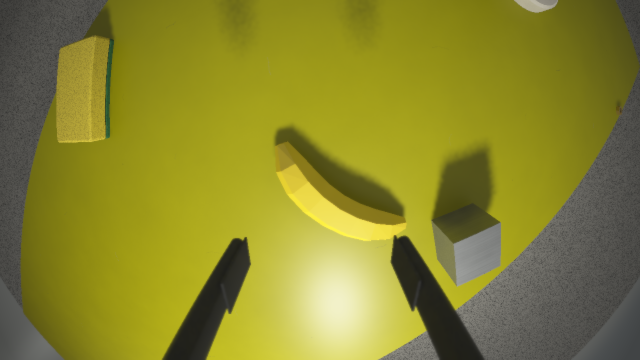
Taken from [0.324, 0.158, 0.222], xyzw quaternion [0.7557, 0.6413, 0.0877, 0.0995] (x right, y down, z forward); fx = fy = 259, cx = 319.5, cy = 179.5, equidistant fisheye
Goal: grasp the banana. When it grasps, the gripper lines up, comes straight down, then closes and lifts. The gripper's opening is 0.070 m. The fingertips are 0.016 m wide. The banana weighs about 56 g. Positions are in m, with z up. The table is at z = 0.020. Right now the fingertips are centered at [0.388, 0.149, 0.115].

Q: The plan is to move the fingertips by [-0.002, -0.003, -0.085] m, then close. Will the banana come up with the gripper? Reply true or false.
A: true

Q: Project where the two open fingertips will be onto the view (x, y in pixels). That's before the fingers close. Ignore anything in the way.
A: [270, 193] and [359, 192]

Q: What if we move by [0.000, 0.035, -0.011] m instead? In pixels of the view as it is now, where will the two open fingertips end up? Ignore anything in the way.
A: [318, 231] and [445, 226]

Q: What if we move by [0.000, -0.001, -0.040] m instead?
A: [262, 218] and [373, 217]

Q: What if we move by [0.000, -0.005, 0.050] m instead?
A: [203, 323] and [413, 324]

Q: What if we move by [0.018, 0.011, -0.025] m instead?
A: [284, 252] and [399, 249]

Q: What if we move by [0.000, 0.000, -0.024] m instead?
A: [259, 229] and [381, 227]

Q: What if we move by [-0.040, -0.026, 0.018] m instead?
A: [159, 194] and [329, 193]

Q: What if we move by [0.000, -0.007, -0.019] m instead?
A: [244, 235] and [370, 234]

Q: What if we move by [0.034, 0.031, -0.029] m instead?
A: [322, 267] and [427, 261]
